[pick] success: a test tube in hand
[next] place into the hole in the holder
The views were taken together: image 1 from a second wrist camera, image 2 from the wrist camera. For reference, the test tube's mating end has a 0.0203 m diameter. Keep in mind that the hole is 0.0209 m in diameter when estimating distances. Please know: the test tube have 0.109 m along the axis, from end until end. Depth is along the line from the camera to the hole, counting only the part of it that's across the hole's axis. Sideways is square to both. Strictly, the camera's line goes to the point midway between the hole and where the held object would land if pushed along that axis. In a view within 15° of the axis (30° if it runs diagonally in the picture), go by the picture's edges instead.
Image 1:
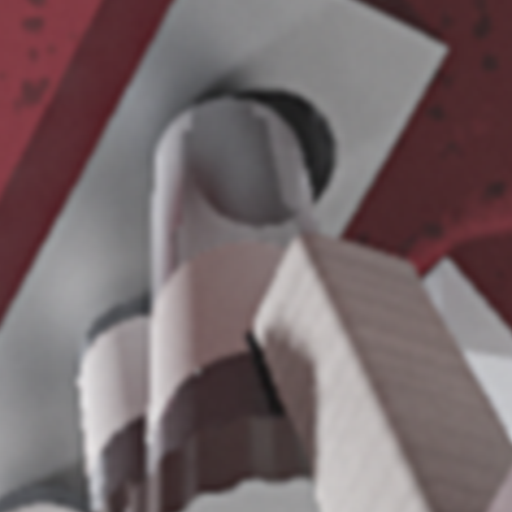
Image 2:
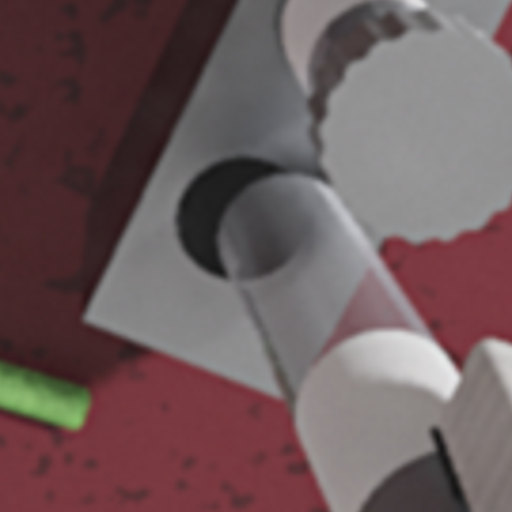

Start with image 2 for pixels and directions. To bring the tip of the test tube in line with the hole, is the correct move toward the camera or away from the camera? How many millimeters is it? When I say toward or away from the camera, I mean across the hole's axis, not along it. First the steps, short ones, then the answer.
Image 2: leading end at (282, 233), hole at (242, 219)
Image 1: leading end at (228, 166), hole at (264, 158)
Let g be the gap along the axis, d the offset away from image 2's camera, and s the offset to the right in image 2
s ≈ 5.4 mm
In image 2 it looks 3.6 mm out along the axis: 0.36 g + 0.93 d - 0.03 s = 3.6
In image 1 it looks -0.9 mm out along the axis: 0.39 g - 0.91 d - 0.13 s = -0.9
Solving: g = 4.7 mm, d = 2.2 mm
Final answer: Toward, 2.2 mm

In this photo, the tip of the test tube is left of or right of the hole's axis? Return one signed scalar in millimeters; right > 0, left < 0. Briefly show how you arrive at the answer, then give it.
Leading end at (282, 233), hole at (242, 219)
Gap along the axis ≈ 4.7 mm
Pushed straight in, it lands at (278, 222)
Its miss has a component of 34.2 px right
Scale that way ≈ 6.38 px/mm
Offset = 34.2 / 6.38 = 5.4 mm
Final answer: 5.4

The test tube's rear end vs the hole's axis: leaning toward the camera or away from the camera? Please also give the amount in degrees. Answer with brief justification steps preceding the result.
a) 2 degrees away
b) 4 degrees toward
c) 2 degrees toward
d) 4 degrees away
Leading end at (282, 233)
50 mm back along its center line: (368, 389)
If it were straight, that would be at (330, 377)
The difference has a component of 23.4 px away from the camera
At about 7.07 px/mm, that's 23.4 / 7.07 = 3.3 mm
Its rear end leans asin(3.3 / 50) = 4° that way, so its leading end points toward the camera
Final answer: d
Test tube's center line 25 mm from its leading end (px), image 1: (236, 232)
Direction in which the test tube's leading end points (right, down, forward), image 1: [0.14, -0.32, 0.94]
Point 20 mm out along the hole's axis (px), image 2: (255, 268)
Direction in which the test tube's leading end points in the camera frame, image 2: [-0.13, -0.42, 0.90]
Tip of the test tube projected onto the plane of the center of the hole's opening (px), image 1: (224, 154)

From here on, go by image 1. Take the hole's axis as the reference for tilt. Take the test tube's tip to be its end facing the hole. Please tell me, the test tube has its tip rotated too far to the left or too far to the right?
Too far to the right.

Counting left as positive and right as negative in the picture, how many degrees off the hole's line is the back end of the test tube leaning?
4°
